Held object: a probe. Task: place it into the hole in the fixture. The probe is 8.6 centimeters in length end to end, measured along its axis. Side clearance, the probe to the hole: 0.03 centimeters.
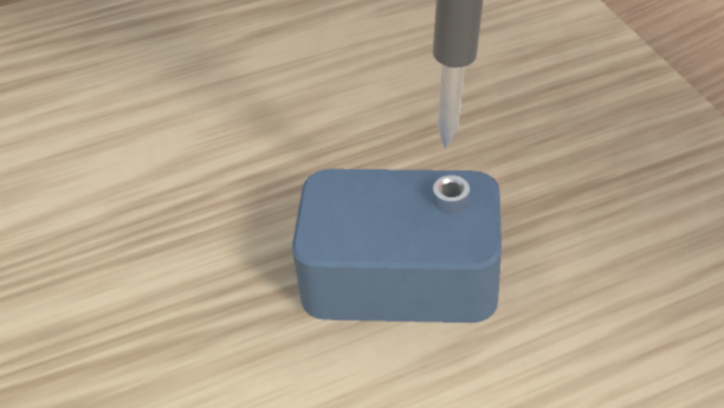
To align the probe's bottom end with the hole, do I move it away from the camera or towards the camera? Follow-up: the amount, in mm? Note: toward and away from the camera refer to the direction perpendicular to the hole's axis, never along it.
Away, 0.8 mm

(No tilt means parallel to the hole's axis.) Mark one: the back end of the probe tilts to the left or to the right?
right

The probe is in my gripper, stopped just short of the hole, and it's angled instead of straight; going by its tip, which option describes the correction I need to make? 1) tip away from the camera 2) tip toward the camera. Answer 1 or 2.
2

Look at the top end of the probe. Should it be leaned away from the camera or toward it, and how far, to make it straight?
Away from the camera, 4 degrees

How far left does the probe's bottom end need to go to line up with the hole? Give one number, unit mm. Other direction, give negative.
-1.5
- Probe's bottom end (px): (445,147)
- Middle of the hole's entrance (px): (451,188)
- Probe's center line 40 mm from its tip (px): (457,27)
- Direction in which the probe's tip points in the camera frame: [-0.04, 0.67, 0.74]
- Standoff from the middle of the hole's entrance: 15.6 mm
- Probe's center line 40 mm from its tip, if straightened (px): (445,20)
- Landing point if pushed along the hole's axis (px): (445,190)
